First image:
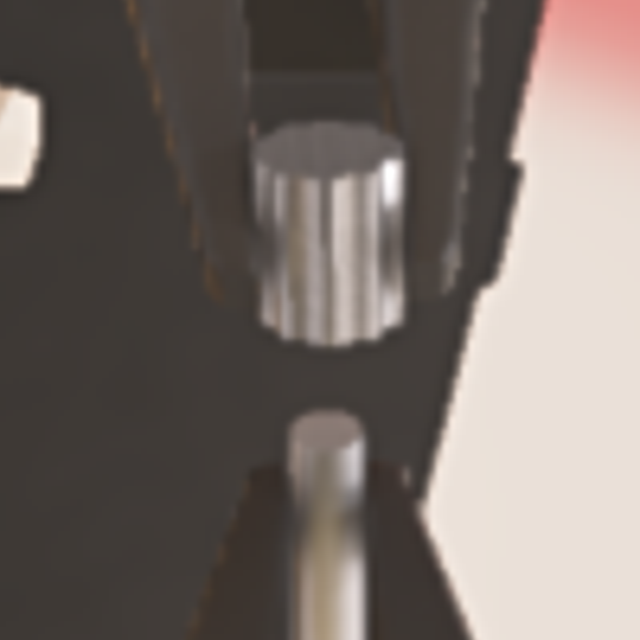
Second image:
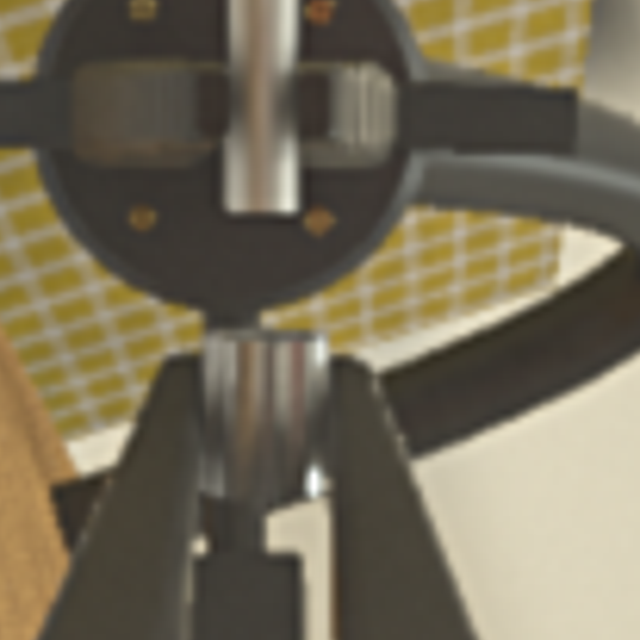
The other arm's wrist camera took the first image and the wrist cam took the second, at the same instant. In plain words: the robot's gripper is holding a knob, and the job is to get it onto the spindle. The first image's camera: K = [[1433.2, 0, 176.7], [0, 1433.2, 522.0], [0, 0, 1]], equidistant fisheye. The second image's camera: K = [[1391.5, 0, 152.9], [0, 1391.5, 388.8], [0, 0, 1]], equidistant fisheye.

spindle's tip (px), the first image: [326, 431]
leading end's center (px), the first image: [330, 308]
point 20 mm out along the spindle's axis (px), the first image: [322, 256]
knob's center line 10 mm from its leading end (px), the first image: [328, 216]
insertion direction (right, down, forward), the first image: [0.08, 0.78, 0.62]
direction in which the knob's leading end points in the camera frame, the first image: [0.08, 0.78, 0.62]
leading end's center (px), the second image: [265, 335]
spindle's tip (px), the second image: [260, 209]
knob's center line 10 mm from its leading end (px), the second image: [264, 425]
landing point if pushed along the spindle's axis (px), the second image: [267, 210]
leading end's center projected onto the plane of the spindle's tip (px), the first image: [332, 422]
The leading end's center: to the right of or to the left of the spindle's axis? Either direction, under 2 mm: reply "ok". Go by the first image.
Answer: ok
